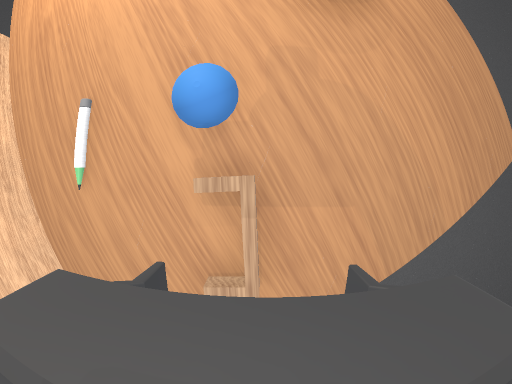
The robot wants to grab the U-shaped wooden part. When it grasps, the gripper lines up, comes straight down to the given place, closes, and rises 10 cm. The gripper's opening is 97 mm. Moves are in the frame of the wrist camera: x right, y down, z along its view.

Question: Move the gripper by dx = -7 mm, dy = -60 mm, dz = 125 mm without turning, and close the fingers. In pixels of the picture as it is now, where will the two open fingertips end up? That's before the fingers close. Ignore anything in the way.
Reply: [203, 179] and [296, 180]

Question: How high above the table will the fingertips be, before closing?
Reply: 7 mm

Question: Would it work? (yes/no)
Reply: no

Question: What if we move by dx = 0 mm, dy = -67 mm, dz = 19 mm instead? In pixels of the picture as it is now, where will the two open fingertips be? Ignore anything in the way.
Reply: [175, 160] and [337, 162]

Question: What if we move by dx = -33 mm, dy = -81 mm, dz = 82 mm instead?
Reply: [165, 154] and [274, 154]

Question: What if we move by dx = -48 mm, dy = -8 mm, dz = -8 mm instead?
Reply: [87, 261] and [256, 278]

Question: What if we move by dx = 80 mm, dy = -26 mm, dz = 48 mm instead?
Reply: [301, 222] and [412, 220]

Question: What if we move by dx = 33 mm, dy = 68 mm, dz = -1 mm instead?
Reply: [230, 377] and [376, 365]

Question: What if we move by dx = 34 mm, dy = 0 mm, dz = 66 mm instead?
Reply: [238, 252] and [355, 250]

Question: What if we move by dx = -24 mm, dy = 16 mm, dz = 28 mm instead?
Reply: [151, 283] and [294, 291]

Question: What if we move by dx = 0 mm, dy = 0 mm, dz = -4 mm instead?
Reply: [164, 282] and [348, 285]
